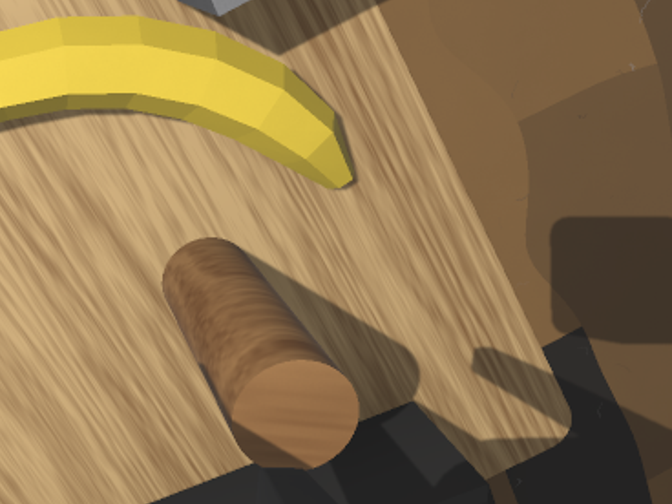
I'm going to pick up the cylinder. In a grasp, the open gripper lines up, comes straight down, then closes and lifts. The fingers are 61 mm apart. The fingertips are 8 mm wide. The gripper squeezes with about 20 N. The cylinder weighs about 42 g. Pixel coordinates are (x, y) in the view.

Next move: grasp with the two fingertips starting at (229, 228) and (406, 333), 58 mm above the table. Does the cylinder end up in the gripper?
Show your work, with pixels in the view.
Way in: clear.
Between the pads: nothing. They close 8 mm to the side of it.
Answer: No.
